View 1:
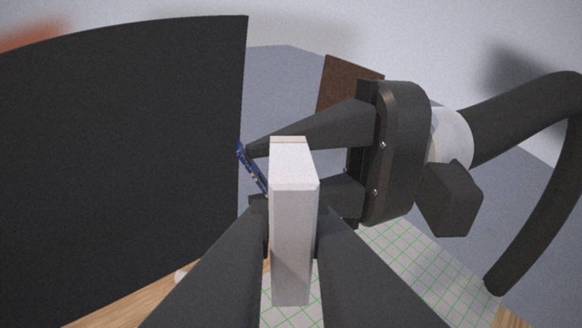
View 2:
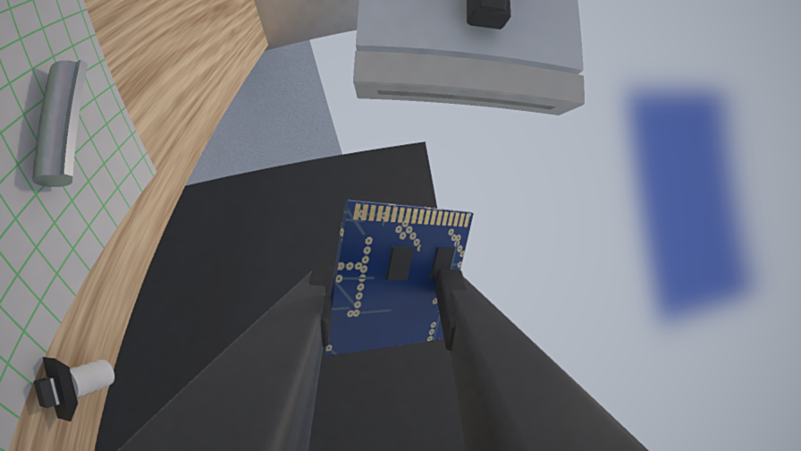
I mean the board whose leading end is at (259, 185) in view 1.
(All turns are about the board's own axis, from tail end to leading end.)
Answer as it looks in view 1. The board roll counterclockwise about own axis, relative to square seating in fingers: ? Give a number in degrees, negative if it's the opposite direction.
+31
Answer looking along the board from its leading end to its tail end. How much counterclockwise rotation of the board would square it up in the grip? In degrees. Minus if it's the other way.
-31
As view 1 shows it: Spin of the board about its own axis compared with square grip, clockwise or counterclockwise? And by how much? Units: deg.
Counterclockwise, 31°
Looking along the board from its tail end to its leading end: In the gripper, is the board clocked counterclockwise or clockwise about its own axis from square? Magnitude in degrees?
Clockwise, 31°
